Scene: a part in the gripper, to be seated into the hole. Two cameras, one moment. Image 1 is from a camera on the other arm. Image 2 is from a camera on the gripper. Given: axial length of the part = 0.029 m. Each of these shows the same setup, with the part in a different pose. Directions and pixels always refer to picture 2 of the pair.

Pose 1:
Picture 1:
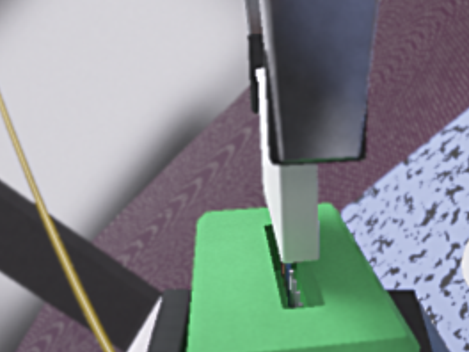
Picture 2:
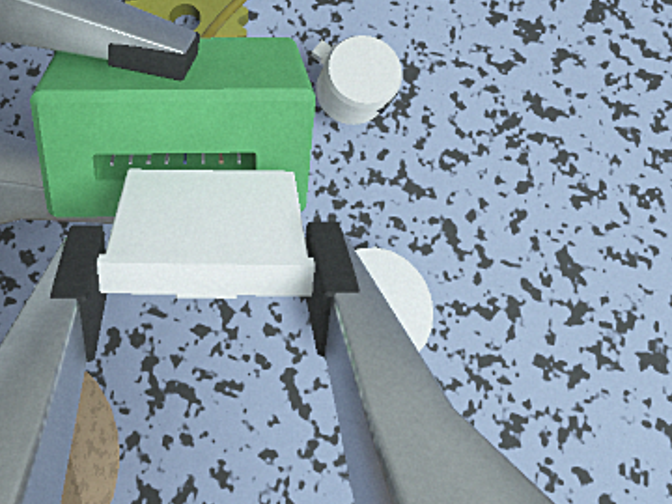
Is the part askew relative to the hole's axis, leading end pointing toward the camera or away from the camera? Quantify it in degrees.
1° away

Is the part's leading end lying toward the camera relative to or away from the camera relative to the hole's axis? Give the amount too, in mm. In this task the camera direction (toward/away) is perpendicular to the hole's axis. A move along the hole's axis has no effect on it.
0.5 mm away
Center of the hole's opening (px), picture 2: (175, 166)
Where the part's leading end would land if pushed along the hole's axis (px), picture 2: (210, 169)

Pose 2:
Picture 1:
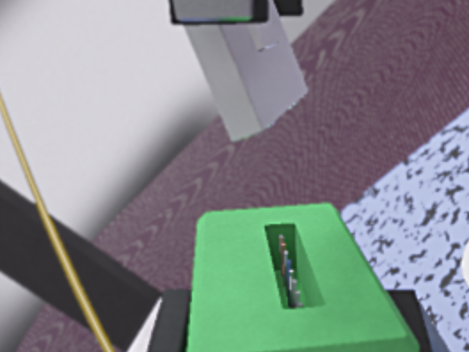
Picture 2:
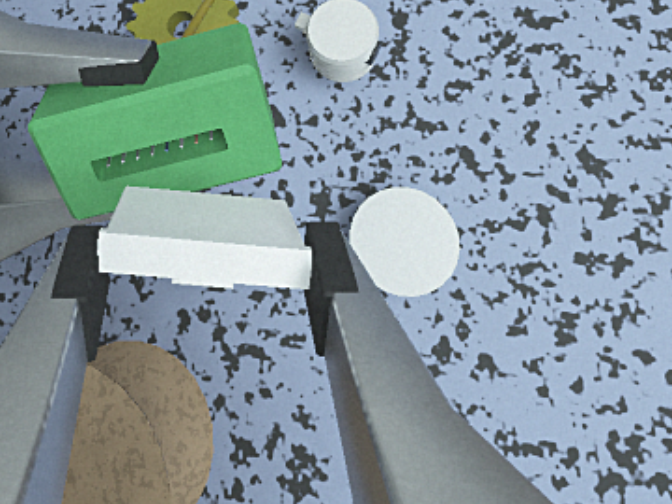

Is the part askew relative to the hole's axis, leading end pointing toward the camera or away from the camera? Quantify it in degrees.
20° away

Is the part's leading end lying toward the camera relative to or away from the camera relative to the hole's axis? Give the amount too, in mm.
4.9 mm toward
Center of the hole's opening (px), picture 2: (159, 155)
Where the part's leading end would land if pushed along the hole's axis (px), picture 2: (204, 142)

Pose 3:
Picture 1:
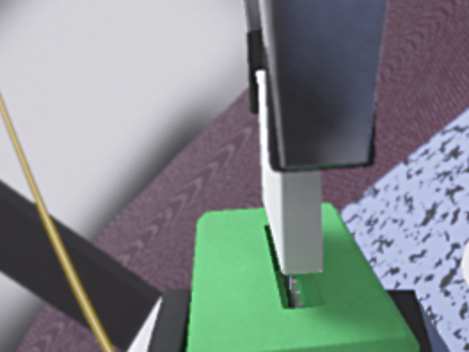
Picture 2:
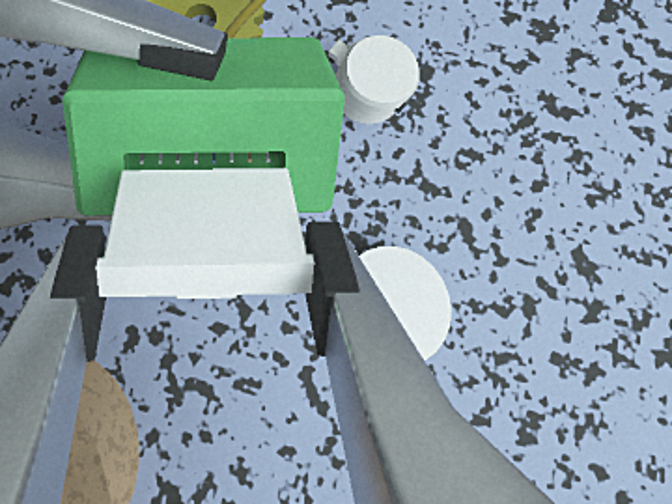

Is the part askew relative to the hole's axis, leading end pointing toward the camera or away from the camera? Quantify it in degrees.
0°

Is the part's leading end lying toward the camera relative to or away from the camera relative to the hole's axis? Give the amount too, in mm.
0.0 mm
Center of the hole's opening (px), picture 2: (205, 165)
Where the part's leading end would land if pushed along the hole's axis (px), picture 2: (205, 165)

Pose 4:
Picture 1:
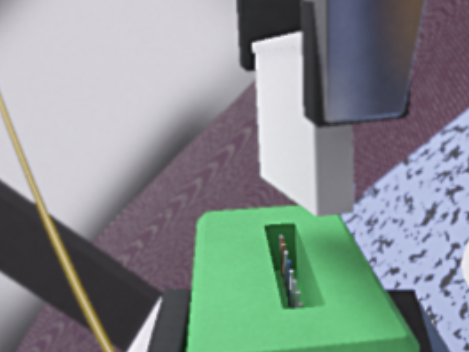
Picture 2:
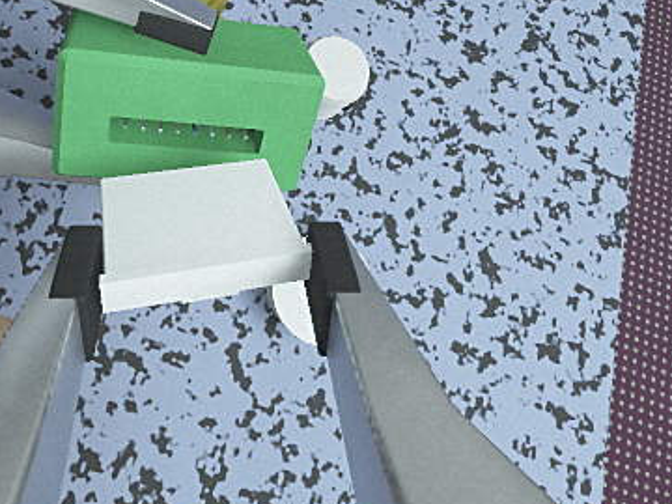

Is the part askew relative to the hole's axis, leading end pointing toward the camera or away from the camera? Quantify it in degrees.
1° toward

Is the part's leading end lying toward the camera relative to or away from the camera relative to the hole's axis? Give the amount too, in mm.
2.2 mm away
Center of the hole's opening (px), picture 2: (186, 135)
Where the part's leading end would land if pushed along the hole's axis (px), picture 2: (182, 144)

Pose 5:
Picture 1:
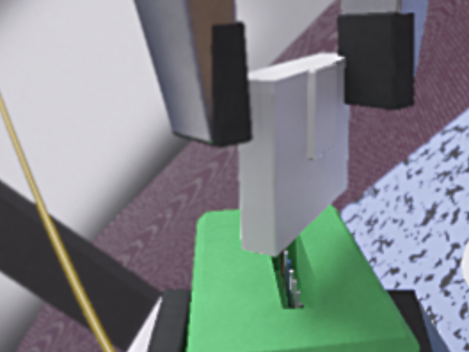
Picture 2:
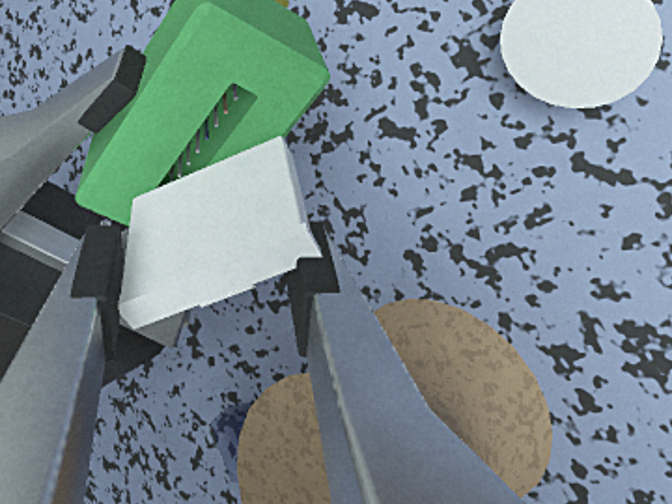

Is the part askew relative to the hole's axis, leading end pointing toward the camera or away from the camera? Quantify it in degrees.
2° toward

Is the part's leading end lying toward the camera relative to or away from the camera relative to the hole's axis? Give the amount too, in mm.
1.5 mm away
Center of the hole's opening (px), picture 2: (202, 148)
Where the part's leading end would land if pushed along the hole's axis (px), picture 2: (210, 153)
